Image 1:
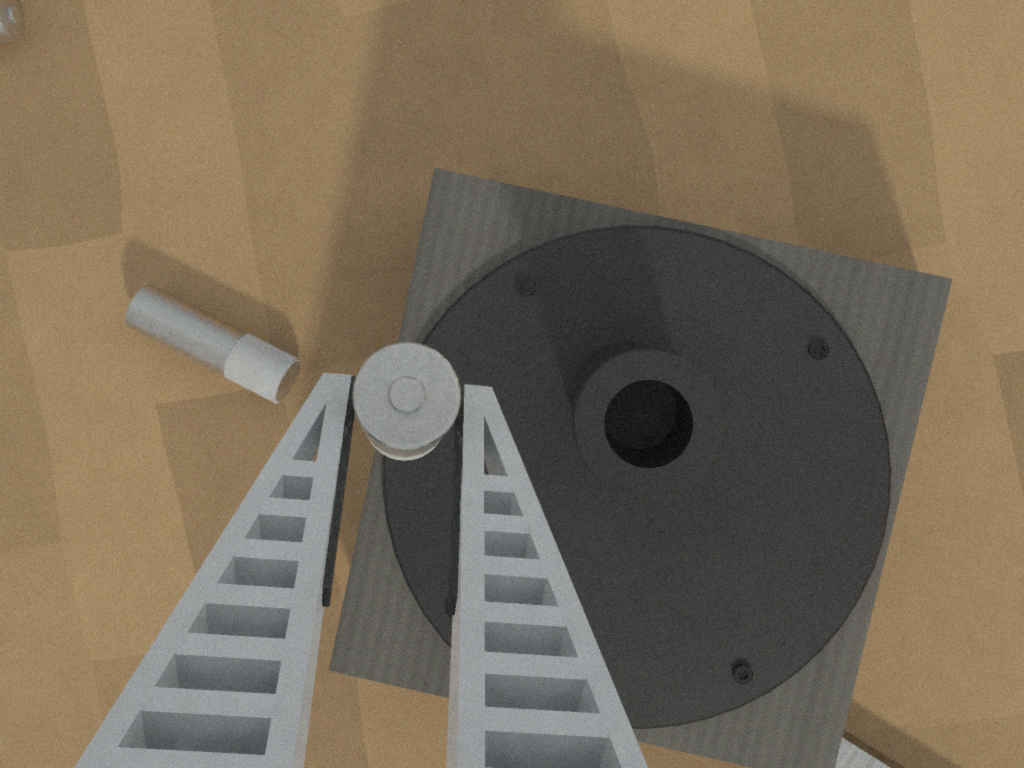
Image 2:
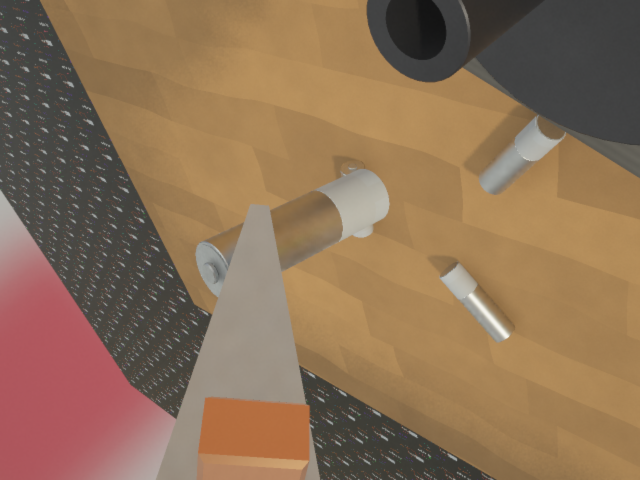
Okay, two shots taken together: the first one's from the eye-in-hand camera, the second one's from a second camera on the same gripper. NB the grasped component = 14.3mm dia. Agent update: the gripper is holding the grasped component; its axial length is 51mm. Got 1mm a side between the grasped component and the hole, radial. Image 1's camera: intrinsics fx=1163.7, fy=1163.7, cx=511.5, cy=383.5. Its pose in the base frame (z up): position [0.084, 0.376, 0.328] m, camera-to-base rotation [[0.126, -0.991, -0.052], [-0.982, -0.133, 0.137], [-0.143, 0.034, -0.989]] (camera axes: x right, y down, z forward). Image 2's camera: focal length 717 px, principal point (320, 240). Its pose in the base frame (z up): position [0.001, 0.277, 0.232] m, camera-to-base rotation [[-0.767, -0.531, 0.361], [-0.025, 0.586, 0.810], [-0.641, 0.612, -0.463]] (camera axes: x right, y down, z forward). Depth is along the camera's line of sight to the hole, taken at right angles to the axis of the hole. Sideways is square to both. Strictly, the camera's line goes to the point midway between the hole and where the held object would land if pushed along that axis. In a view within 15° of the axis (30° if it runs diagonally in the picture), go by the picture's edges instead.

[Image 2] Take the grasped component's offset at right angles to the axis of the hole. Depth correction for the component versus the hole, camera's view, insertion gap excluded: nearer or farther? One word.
nearer

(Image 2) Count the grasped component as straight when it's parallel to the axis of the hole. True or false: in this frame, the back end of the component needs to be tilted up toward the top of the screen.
False

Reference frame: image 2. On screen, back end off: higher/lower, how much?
Higher, 12°
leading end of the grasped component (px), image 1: (404, 419)
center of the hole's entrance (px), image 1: (648, 424)
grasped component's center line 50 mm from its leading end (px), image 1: (406, 395)
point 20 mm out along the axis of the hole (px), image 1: (657, 435)
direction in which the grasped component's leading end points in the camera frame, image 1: [-0.10, 0.09, 0.99]
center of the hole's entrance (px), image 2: (415, 26)
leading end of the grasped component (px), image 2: (370, 194)
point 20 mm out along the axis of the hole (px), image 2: (362, 63)
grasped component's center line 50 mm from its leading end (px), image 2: (213, 271)
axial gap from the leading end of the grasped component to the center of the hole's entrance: 12.0 mm
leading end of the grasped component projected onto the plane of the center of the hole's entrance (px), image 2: (396, 171)
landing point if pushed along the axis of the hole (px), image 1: (413, 413)
